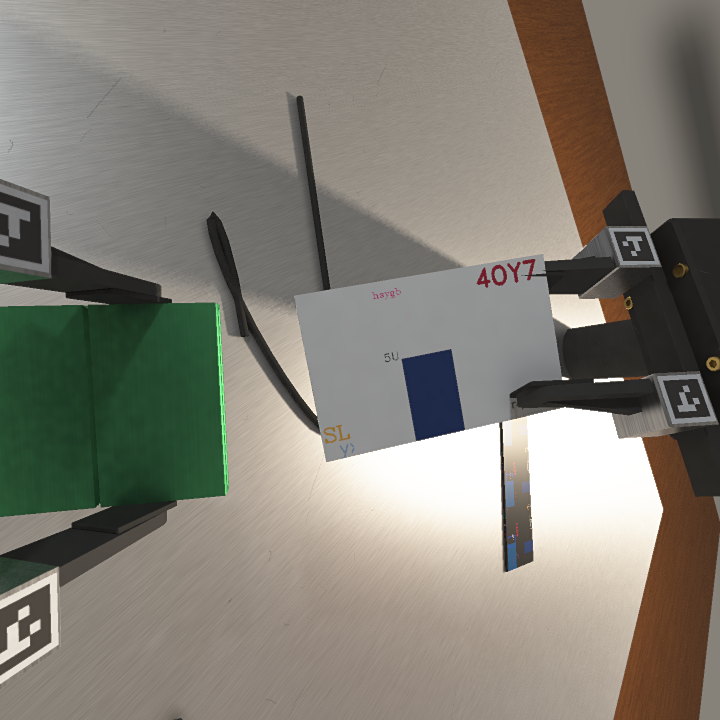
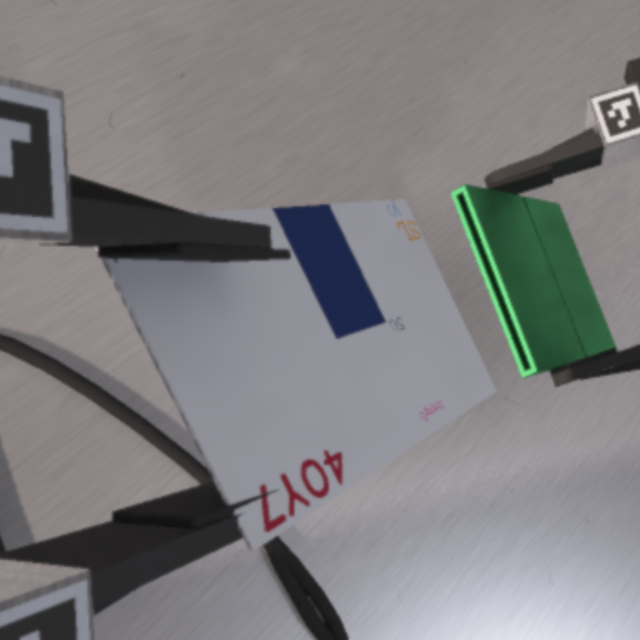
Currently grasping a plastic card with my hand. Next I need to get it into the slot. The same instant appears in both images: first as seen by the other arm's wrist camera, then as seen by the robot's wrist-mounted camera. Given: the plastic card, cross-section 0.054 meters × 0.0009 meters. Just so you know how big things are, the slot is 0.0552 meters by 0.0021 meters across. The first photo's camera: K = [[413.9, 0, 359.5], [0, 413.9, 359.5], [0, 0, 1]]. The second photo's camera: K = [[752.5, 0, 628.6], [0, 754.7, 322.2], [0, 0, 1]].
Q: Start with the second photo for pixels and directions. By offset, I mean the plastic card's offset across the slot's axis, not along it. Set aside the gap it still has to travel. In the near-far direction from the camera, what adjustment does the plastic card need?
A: Move it farther from the camera.

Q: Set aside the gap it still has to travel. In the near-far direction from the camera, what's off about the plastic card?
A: It's too near the camera.

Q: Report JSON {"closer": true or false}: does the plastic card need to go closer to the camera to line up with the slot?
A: {"closer": false}

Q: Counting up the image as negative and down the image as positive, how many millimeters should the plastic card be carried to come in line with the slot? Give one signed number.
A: -4 mm

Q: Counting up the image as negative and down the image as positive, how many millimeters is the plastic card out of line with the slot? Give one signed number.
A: +4 mm

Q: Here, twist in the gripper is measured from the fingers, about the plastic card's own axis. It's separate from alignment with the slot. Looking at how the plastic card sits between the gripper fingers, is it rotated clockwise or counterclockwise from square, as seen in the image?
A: Counterclockwise

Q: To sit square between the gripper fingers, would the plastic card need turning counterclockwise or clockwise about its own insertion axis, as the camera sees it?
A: Clockwise

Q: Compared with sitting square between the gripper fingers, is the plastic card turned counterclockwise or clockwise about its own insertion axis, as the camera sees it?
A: Counterclockwise

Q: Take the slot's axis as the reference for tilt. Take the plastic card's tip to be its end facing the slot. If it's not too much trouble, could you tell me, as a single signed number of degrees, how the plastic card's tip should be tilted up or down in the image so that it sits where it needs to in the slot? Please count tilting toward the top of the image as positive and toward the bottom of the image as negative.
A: -7.6°

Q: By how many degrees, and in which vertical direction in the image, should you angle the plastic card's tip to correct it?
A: 7.6° down

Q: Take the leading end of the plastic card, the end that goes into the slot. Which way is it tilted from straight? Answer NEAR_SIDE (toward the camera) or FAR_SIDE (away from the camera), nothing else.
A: FAR_SIDE

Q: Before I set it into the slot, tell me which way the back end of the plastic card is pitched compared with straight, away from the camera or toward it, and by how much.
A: Toward the camera by 3.9°

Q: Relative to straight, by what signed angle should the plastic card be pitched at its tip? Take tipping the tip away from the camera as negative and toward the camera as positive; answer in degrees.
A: +3.9°
